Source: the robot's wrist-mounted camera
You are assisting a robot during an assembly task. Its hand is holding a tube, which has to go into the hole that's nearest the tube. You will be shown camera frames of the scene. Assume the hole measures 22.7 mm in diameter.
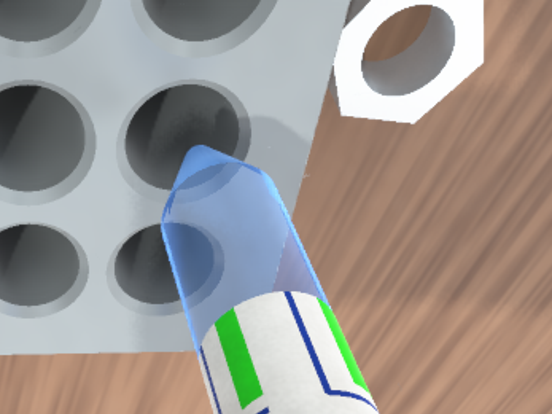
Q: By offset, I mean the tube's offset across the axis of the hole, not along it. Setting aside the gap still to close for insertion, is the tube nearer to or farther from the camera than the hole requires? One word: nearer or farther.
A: nearer
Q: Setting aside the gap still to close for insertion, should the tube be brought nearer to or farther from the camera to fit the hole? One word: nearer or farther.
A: farther
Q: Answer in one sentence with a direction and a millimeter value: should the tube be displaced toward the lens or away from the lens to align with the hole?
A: It should be displaced 5.3 mm away from the lens.
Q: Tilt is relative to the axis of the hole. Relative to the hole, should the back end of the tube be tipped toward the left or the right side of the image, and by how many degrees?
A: Toward the left side, 3 degrees
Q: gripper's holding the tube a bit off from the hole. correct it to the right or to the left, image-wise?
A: to the left
